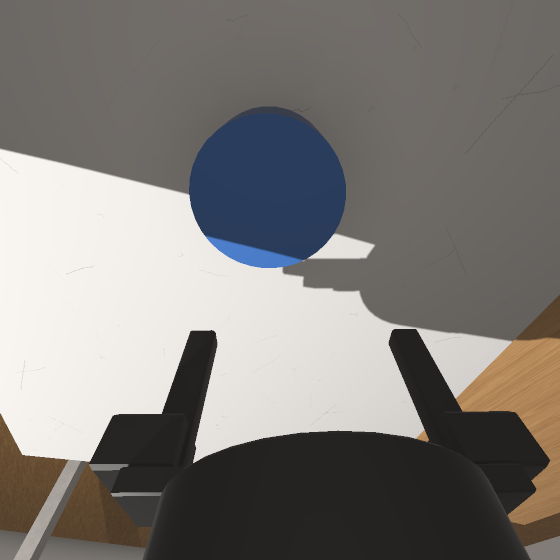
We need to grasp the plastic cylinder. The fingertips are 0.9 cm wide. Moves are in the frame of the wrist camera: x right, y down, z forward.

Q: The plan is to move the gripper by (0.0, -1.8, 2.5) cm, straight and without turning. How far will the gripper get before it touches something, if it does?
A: All the way

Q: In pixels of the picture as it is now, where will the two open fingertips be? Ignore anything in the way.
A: (227, 291) and (369, 290)

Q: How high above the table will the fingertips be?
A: 3.2 cm

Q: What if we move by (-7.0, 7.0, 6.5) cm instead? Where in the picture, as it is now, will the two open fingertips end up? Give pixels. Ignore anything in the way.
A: (129, 426) and (240, 425)

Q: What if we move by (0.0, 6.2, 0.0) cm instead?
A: (217, 484) and (388, 483)
